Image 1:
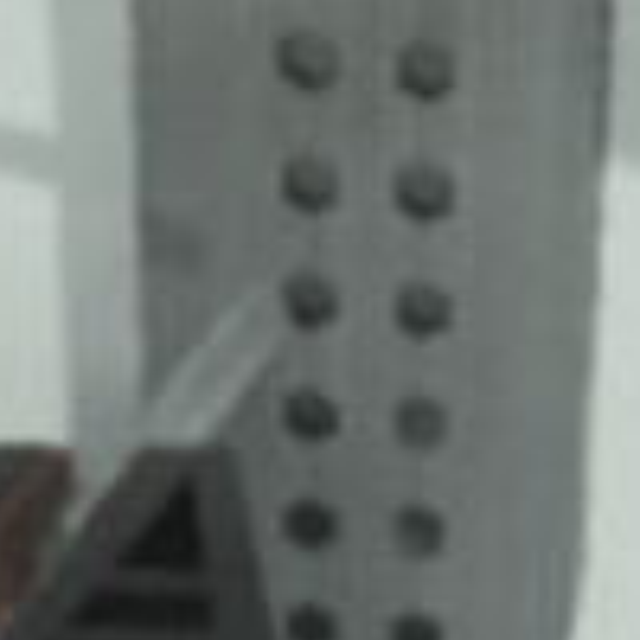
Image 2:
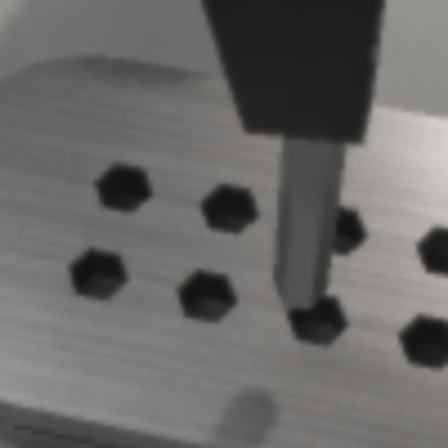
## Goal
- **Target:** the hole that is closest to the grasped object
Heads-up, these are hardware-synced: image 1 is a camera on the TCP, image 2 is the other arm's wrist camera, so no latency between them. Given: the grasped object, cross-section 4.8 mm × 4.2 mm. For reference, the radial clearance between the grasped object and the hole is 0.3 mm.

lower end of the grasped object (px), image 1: [264, 315]
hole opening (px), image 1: [308, 302]
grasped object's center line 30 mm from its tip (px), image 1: [160, 442]
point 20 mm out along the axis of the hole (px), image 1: [261, 380]
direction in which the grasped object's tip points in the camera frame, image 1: [0.05, -0.40, 0.91]
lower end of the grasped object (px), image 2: [300, 287]
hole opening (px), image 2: [317, 318]
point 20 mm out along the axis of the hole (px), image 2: [332, 210]
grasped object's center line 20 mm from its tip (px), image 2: [310, 178]
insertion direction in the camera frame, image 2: [0.02, 0.45, 0.89]
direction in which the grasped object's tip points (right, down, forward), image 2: [0.03, 0.41, 0.91]
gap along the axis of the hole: 9.2 mm
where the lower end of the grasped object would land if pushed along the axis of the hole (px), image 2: [295, 333]
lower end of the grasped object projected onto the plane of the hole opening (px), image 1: [285, 282]
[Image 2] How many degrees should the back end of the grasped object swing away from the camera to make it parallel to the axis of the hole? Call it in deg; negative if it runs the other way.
+3
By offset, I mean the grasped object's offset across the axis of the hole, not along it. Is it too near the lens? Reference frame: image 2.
Yes
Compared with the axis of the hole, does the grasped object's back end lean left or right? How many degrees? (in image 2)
0 degrees
